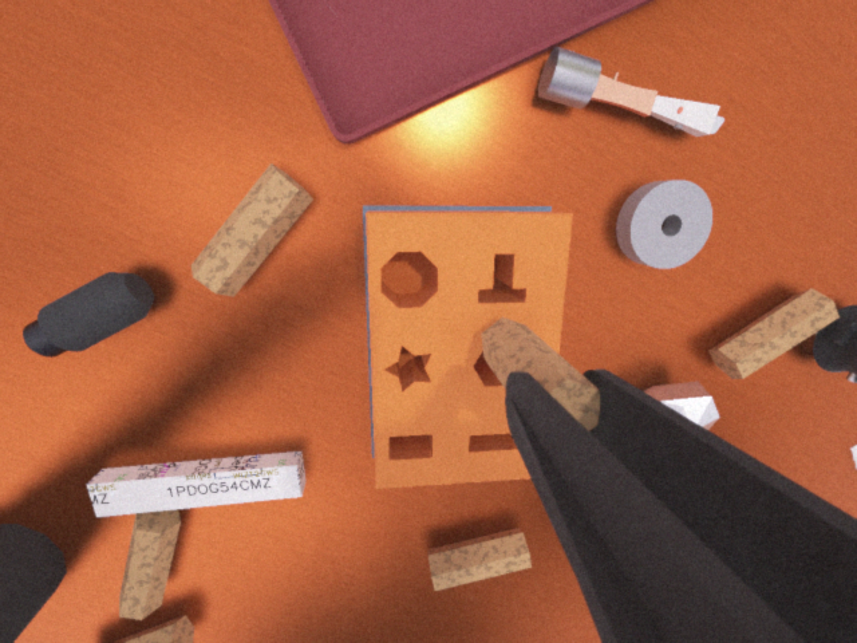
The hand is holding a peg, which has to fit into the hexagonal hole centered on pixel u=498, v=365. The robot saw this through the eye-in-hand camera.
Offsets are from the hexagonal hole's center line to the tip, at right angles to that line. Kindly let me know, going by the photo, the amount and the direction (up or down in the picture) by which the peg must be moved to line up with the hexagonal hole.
Down, 14 mm
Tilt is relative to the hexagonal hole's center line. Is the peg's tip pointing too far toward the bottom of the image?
No
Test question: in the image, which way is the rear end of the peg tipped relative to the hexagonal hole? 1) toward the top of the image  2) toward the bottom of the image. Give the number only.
2
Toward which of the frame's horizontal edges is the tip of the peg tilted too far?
Toward the top edge
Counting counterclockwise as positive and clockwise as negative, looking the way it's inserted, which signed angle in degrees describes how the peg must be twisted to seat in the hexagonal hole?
21.0°
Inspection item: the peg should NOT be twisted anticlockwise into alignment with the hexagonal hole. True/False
False
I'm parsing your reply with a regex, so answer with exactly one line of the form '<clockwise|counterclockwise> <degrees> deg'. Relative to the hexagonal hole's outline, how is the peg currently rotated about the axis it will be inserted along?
clockwise 21.0 deg
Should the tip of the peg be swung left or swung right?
It should be swung right.
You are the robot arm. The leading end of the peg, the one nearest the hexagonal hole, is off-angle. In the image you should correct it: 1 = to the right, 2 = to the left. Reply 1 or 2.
1
